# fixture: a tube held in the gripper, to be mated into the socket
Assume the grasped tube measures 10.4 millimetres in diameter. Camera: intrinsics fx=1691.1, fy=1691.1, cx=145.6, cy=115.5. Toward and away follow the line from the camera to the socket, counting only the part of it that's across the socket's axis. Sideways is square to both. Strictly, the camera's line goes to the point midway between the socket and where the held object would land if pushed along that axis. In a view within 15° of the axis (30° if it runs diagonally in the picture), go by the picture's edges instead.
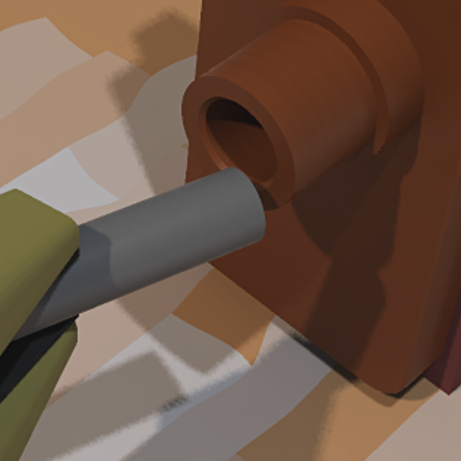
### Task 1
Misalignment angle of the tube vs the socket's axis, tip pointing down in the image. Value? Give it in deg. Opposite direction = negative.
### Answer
14

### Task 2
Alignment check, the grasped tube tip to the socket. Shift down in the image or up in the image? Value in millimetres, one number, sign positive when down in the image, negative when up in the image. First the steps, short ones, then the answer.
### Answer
Tip at (243, 204), socket at (237, 144)
Gap along the axis ≈ 3.9 mm
Pushed straight in, it lands at (263, 189)
Its miss has a component of 52.4 px down in the image
Scale that way ≈ 7.6 px/mm
Offset = 52.4 / 7.6 = 6.9 mm
Answer: -6.9

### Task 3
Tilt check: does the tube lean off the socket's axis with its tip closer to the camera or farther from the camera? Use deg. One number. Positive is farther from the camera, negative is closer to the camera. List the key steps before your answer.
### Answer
If it were straight, the tube would be seen about 57° from end-on
It's seen about 65° from end-on
Its back end leans 65 - 57 = 8° farther from the camera, so its tip points closer to the camera
Answer: -8

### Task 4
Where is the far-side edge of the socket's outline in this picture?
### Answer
(216, 160)

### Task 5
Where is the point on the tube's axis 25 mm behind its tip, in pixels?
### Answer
(75, 270)

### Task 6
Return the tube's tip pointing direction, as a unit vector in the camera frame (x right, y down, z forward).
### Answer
[0.86, -0.31, 0.40]

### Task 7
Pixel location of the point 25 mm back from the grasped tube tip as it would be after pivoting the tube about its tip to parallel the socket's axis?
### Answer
(106, 306)
